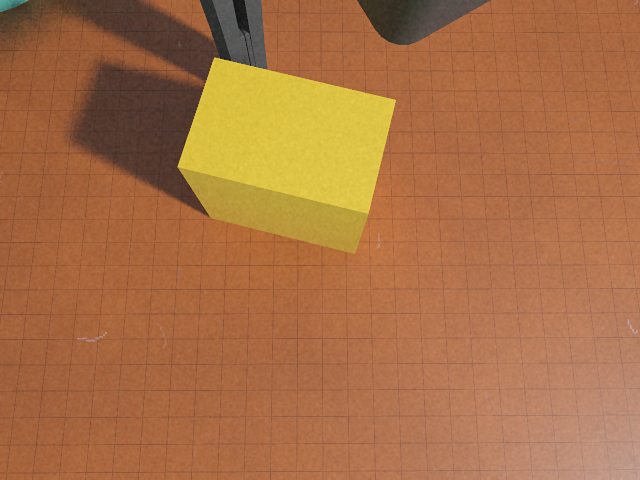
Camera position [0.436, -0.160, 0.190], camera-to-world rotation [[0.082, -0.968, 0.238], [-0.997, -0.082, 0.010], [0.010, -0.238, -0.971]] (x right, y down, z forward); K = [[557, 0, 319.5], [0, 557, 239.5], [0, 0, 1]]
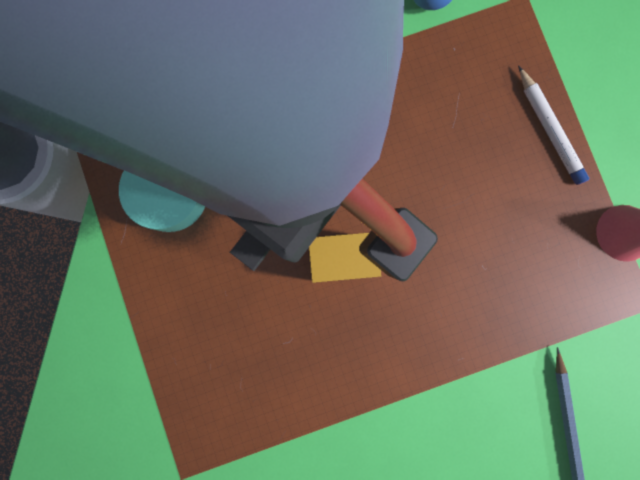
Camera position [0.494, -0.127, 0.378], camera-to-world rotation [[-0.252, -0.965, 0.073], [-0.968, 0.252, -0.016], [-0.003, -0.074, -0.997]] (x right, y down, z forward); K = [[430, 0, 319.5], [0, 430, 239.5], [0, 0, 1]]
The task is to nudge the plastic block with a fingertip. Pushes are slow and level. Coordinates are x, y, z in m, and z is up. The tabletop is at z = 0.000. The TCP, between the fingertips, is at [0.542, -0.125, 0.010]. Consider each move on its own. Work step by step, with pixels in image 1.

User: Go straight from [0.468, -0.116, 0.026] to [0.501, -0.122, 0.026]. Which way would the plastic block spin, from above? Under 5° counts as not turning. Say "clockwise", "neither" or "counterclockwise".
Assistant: Center of mass: [292, 166]
Path: [178, 257] to [211, 155]
Looking along the push, its line passes 0.025 m left of the center of mass.
Pushing on the left turns it clockwise.
Answer: clockwise

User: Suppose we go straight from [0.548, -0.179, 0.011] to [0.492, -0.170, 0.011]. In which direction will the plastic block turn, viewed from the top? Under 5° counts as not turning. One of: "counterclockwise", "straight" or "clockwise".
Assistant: Center of mass: [292, 166]
Path: [394, 61] to [359, 209]
Looking along the push, its line passes 0.024 m left of the center of mass.
Pushing on the left turns it clockwise.
Answer: clockwise

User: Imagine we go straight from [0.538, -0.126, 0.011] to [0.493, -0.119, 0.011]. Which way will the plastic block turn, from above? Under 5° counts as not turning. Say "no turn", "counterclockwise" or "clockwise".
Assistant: Center of mass: [292, 166]
Path: [245, 75] to [210, 194]
Looking along the push, its line passes 0.026 m right of the center of mass.
Pushing on the right turns it counterclockwise.
Answer: counterclockwise

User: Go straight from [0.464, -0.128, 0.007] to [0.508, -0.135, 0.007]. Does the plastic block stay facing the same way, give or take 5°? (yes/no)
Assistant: Center of mass: [292, 166]
Path: [226, 283] to [262, 160]
Looking along the push, its line passes 0.013 m left of the center of mass.
Pushing on the left turns it clockwise.
Answer: no

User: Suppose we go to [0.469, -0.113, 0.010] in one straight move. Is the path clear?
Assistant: Path of the gripper's tip: [244, 66] to [183, 262]
Height above the table: 0.010 m to 0.010 m
After 0.013 m, a finger hits the plastic block at [214, 57].
Answer: No.
